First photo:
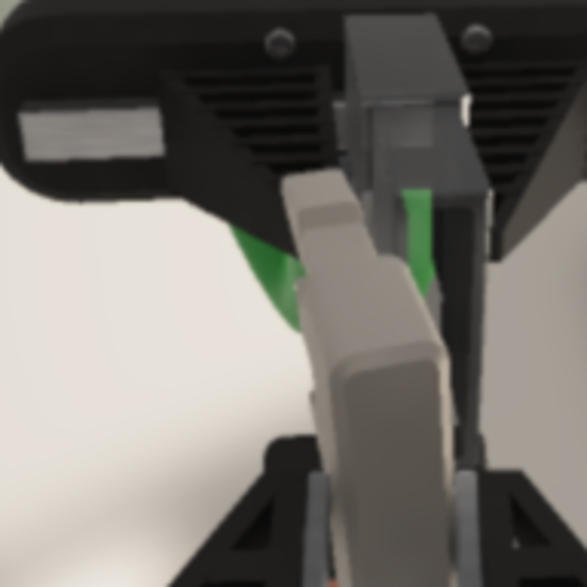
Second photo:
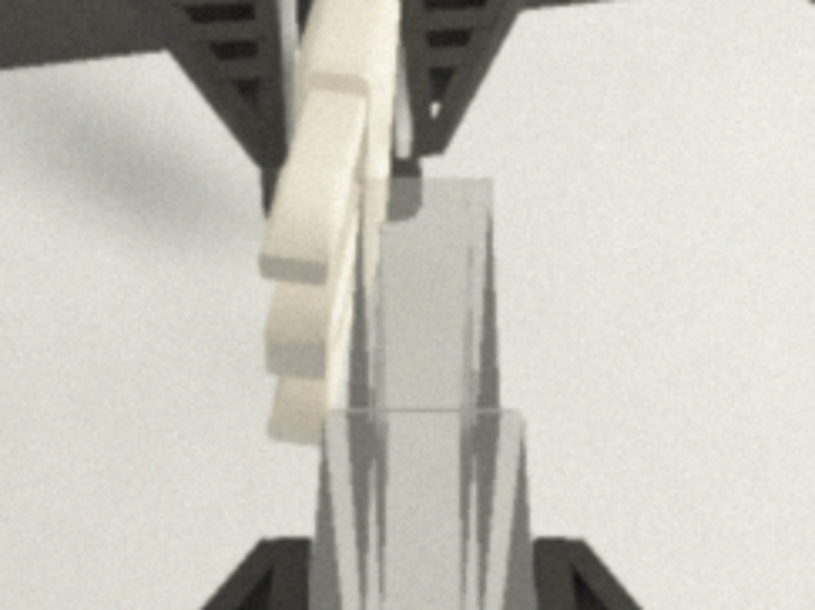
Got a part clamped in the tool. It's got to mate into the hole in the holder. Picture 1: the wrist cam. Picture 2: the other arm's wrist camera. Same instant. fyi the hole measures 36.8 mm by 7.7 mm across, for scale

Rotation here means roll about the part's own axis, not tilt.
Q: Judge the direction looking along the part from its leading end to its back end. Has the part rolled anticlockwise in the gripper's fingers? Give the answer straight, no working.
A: no
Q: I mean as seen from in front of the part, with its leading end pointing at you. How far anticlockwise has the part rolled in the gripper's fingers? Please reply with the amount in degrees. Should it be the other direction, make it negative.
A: -4
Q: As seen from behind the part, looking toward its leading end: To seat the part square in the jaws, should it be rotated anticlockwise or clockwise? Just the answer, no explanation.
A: clockwise
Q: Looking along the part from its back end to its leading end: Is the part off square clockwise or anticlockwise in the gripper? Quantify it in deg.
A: 4 degrees anticlockwise
